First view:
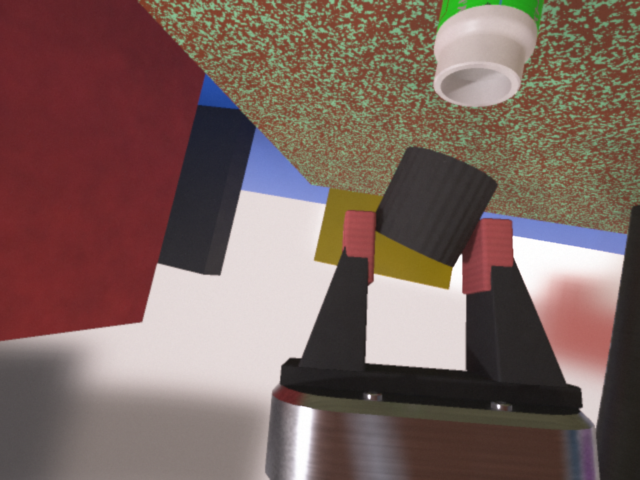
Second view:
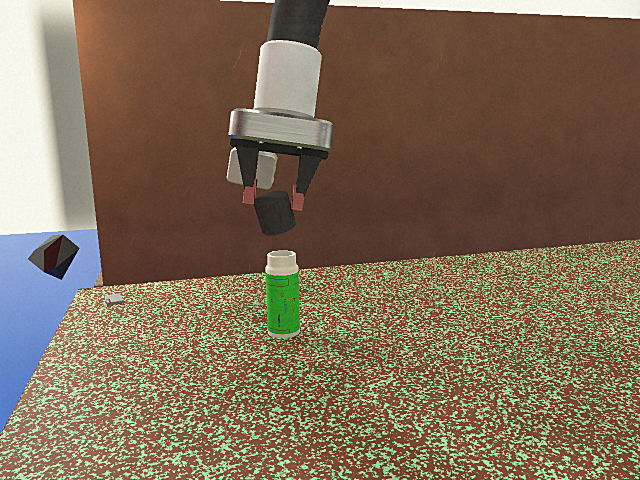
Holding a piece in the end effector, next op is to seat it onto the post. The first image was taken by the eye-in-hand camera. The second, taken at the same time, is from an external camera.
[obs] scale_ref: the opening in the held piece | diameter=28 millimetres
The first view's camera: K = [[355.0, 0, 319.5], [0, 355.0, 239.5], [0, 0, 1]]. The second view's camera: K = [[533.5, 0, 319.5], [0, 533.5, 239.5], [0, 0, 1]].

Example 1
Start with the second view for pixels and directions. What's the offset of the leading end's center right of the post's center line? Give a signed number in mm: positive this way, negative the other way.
-2

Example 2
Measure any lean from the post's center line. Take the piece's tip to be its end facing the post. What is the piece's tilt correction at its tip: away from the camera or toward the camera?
The tip needs 11.9° toward the camera.

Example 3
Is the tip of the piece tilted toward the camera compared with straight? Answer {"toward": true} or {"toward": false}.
{"toward": false}

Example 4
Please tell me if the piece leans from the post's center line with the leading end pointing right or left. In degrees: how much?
13.5° right

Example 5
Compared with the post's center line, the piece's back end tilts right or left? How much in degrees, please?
13.5° left

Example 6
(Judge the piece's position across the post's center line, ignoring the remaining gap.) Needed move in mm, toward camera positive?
-5 mm

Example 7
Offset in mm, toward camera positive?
5 mm
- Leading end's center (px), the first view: (450, 167)
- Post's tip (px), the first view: (474, 87)
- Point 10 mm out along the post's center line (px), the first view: (469, 116)
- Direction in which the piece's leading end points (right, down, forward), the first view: [0.42, -0.90, -0.14]
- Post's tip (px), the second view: (281, 253)
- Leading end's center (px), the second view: (279, 227)
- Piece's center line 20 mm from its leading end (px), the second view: (273, 207)
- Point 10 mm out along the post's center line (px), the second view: (281, 243)
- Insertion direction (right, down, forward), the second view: [0.01, 0.98, 0.22]
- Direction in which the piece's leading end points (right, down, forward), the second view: [0.23, 0.88, 0.42]
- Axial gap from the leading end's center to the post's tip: 26 mm
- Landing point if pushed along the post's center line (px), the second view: (279, 255)
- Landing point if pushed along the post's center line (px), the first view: (464, 94)
